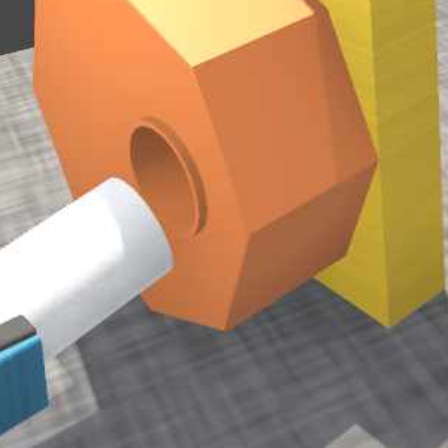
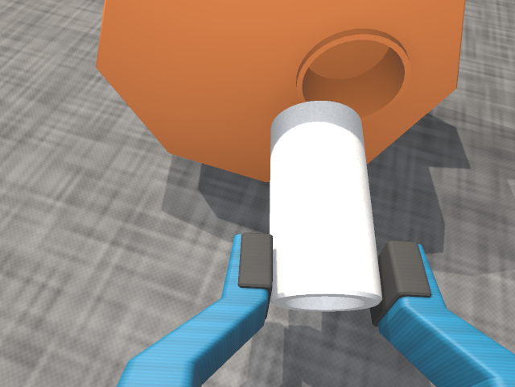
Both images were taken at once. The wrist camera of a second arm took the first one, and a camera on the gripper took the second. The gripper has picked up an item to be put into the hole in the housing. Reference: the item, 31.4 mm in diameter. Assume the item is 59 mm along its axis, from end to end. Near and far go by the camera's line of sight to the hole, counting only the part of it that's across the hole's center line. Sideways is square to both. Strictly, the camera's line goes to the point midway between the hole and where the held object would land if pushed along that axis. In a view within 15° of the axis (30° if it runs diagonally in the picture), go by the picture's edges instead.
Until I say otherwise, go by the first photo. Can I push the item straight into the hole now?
No. Tilt the item's back end 7 deg toward the top of the picture and 4 deg to the near side, pivoting on its tip. Move the item 0.83 cm toward the top of the picture and 1.76 cm to the near side. Then slide it straight in.
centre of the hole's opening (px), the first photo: [161, 179]
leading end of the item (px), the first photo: [139, 224]
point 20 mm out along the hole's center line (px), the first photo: [99, 211]
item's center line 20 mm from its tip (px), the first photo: [80, 265]
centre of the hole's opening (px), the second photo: [352, 84]
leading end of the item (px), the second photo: [315, 129]
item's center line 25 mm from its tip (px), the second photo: [318, 194]
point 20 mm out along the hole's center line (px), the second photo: [359, 130]
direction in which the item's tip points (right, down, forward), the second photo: [0.03, -0.90, 0.44]
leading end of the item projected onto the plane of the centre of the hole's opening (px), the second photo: [314, 120]
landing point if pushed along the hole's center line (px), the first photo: [151, 218]
